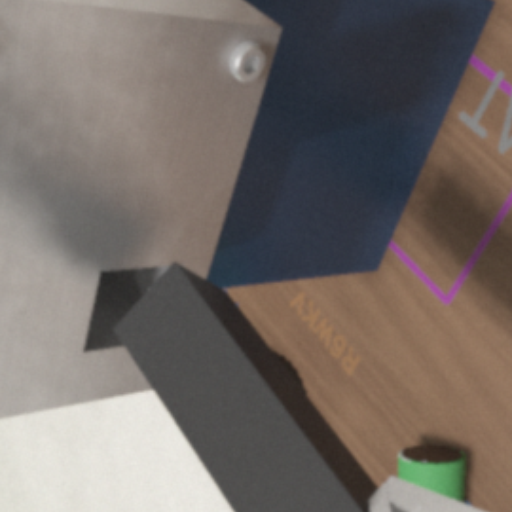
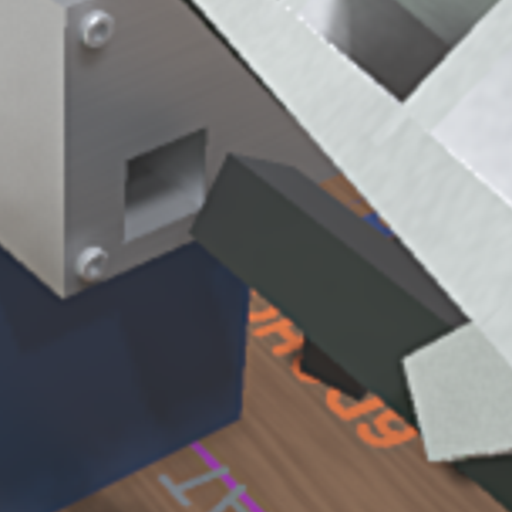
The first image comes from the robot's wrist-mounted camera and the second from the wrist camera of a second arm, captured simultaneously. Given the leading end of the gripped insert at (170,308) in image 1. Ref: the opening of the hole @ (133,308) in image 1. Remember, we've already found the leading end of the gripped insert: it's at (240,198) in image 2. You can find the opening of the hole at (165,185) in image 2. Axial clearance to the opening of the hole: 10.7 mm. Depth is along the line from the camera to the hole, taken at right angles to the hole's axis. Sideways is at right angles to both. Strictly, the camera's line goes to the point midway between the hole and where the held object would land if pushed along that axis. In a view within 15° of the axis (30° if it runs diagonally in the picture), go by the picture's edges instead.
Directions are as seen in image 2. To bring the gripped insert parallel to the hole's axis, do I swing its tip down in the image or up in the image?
down
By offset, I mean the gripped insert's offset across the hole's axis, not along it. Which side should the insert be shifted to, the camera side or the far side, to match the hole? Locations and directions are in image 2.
The camera side, 5 mm.
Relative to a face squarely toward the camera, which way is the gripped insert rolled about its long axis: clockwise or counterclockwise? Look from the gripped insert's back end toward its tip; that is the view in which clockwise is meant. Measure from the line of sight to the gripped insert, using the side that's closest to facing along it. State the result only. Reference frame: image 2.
counterclockwise
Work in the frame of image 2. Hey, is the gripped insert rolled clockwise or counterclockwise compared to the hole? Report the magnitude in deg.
clockwise, 29.4 deg
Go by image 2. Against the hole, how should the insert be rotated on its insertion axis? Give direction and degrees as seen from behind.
Anticlockwise 29.4°
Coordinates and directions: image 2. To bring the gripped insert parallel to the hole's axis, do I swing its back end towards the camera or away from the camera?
away
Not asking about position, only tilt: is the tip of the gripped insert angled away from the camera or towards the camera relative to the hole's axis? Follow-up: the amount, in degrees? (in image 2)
away, 4.9 deg
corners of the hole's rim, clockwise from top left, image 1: (100,271), (183,264), (162,340), (82,352)
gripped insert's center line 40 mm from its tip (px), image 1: (293,480)
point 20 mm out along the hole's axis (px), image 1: (190,374)
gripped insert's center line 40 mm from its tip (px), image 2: (400,328)
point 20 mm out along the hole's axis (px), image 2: (244,243)
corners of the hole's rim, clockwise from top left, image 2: (126,160), (207,126), (202,208), (123,243)
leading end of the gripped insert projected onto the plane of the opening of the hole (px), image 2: (198,169)
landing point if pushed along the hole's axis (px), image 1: (140,274)
